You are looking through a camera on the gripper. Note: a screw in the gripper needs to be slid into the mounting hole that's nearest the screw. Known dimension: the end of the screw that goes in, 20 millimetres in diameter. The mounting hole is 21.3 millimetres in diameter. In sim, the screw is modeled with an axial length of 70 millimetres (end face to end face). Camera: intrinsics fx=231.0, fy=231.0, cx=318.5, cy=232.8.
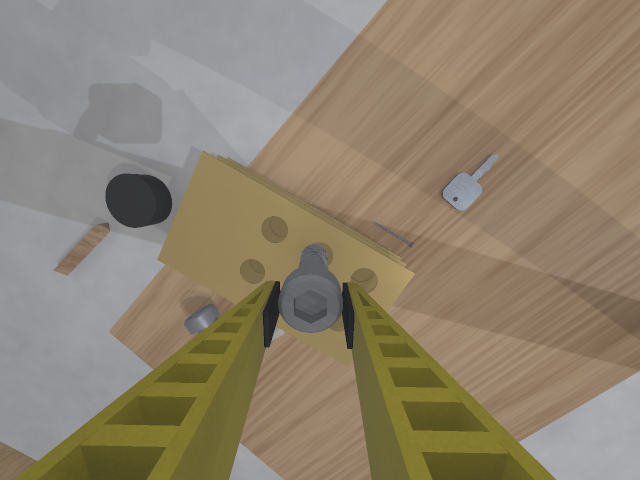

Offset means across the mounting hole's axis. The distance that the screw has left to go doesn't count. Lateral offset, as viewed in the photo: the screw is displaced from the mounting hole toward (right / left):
Left
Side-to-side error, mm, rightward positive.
-3.7 mm
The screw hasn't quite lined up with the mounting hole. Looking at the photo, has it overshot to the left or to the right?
It has overshot to the left.
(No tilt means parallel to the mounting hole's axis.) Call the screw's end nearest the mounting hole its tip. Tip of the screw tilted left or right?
Left
